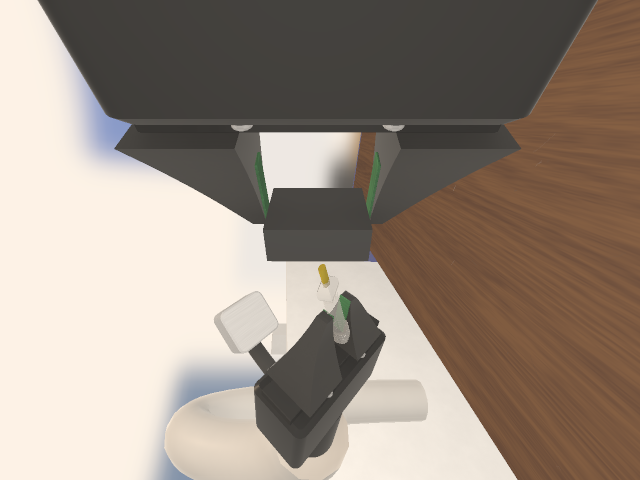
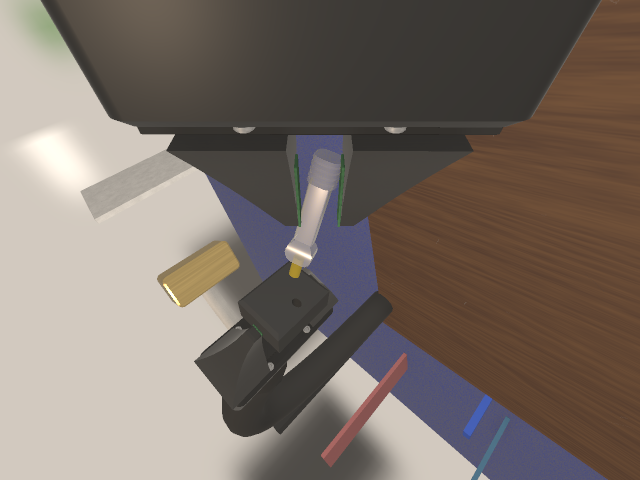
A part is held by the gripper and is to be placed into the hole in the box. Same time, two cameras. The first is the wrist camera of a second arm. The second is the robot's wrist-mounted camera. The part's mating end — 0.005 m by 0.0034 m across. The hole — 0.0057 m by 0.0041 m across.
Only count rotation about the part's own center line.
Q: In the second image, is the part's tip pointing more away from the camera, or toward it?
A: Away

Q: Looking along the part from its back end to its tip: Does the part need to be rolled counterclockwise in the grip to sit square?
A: Yes

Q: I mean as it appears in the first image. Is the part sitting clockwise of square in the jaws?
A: No

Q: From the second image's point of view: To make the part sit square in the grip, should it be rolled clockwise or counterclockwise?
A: Counterclockwise

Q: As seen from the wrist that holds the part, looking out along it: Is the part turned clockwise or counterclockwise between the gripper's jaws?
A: Clockwise
